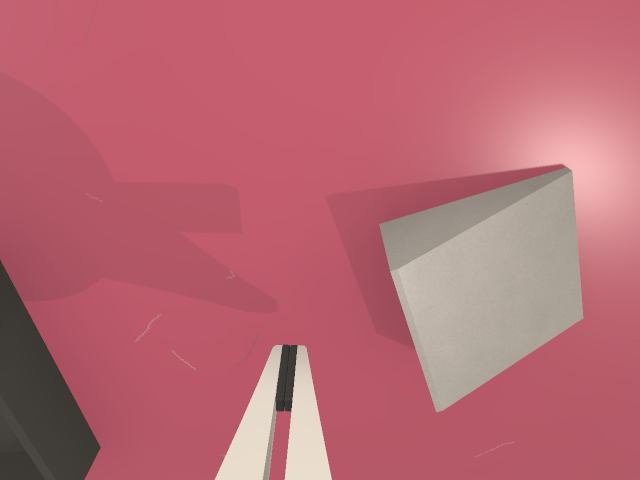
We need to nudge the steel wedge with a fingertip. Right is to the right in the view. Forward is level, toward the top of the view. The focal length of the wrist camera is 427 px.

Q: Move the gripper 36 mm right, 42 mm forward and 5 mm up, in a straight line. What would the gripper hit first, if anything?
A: The steel wedge

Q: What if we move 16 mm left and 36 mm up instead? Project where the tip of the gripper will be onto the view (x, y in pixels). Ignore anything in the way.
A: (218, 448)
